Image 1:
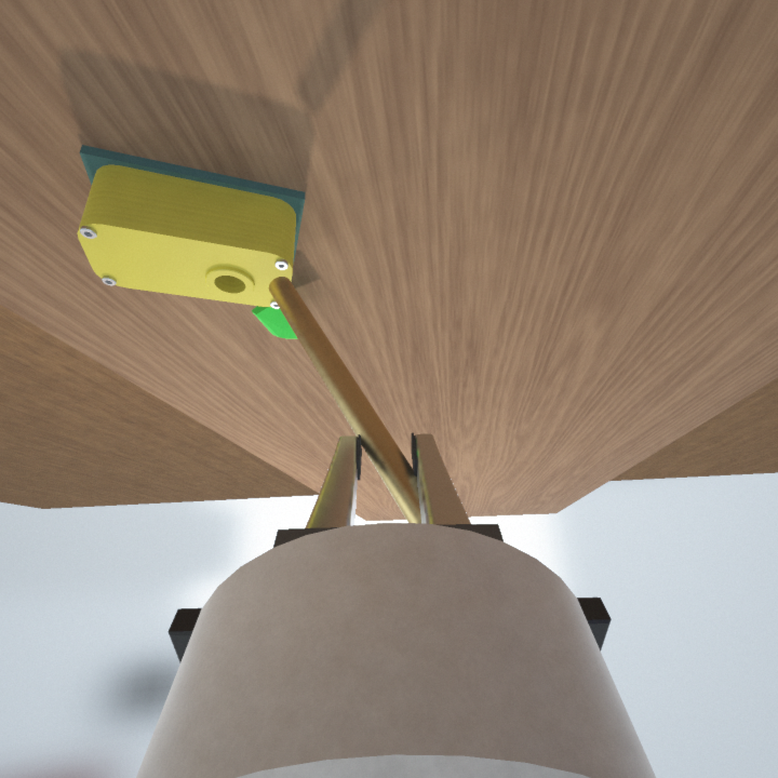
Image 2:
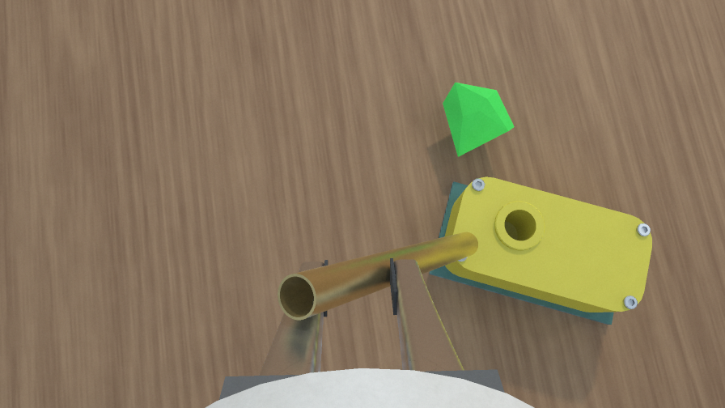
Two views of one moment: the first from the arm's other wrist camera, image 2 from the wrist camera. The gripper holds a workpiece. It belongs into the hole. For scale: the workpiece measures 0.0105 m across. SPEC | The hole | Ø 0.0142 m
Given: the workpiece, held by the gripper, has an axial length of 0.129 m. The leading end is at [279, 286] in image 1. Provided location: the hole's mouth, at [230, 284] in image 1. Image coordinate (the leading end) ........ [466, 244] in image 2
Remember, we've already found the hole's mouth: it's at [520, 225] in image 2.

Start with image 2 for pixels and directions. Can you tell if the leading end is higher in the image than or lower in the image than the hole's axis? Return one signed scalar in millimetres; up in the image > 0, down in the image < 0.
-9.7
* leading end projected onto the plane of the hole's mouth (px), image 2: [463, 246]
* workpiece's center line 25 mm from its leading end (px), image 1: [301, 321]
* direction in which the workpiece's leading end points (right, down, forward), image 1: [-0.49, -0.71, 0.51]
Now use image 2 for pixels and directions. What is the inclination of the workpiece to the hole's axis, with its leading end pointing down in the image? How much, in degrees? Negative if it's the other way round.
-12
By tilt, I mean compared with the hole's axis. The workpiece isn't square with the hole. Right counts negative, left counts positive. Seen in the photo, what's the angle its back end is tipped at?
28°
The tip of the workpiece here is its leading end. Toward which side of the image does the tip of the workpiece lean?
Right
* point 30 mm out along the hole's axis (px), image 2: [541, 212]
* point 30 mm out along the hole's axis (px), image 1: [222, 340]
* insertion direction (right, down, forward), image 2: [0.00, 0.20, 0.98]
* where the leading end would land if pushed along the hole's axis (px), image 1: [281, 271]
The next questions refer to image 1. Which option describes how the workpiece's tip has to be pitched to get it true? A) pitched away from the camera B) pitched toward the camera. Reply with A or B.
B
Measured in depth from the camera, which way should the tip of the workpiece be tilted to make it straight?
Toward the camera
